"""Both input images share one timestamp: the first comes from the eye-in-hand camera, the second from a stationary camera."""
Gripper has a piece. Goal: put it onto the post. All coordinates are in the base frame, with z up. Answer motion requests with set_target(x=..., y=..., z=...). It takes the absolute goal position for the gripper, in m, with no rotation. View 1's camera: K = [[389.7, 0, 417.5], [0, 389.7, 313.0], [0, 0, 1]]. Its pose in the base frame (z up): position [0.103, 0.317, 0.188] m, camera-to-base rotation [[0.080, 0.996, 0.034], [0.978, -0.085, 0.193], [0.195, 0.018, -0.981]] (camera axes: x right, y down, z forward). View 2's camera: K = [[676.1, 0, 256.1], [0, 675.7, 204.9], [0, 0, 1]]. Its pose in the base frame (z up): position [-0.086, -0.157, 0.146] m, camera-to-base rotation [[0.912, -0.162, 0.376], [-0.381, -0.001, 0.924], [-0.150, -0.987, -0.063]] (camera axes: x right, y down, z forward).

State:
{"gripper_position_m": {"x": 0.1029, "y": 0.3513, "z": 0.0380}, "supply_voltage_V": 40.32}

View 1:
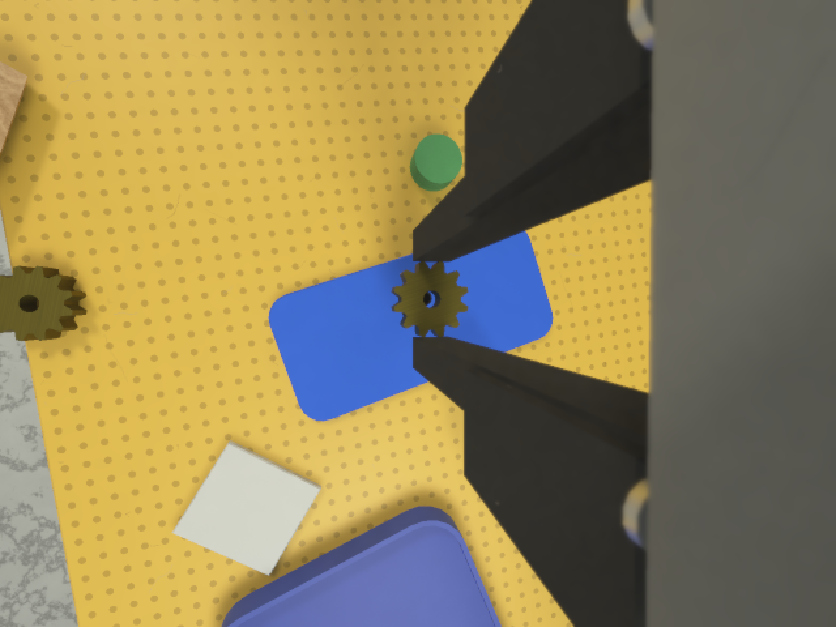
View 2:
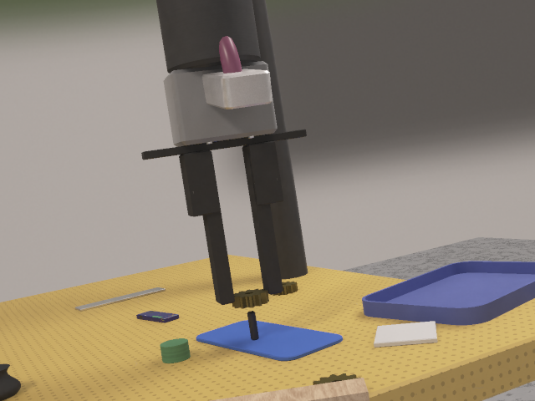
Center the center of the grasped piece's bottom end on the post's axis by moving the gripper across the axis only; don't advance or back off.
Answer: set_target(x=0.1022, y=0.3519, z=0.0380)

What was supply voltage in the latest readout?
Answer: 40.32 V

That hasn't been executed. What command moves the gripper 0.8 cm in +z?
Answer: set_target(x=0.1029, y=0.3513, z=0.0460)
